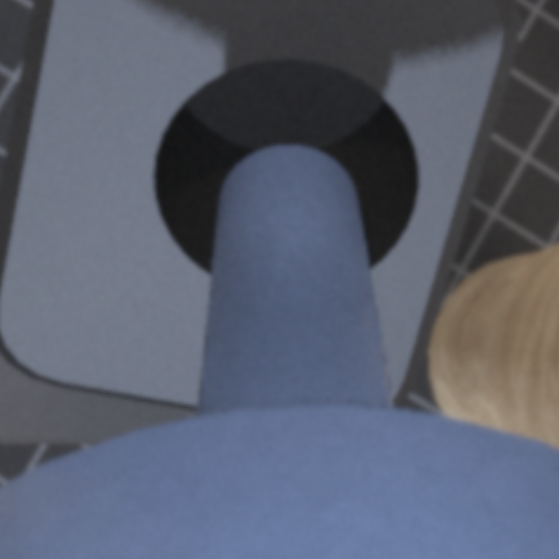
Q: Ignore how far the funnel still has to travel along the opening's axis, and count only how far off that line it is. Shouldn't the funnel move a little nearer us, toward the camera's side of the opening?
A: Yes
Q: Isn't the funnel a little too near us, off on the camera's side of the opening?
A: No
